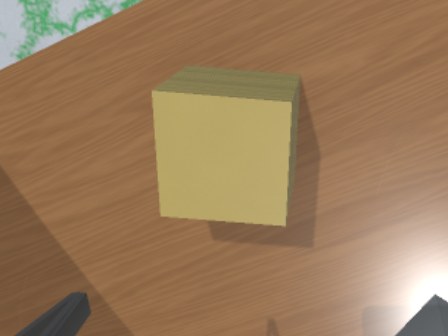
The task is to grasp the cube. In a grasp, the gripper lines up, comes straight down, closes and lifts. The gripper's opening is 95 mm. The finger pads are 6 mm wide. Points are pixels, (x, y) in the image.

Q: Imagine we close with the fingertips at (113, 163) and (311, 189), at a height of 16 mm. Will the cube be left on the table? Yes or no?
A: No
